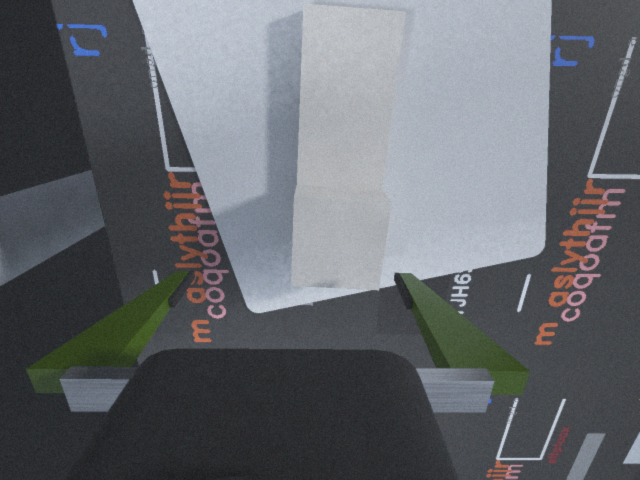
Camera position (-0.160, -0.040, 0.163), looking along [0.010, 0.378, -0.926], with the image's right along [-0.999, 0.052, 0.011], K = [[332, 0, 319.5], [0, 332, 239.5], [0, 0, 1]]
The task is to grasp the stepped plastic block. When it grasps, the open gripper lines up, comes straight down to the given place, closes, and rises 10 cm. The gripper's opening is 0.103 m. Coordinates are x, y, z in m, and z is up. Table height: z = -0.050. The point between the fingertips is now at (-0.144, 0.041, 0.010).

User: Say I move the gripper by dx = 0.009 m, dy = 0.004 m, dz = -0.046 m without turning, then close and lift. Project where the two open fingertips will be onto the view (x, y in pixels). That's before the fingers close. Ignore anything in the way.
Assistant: (206, 246) and (364, 247)

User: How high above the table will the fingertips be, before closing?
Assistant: 0.015 m

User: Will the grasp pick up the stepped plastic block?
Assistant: No.
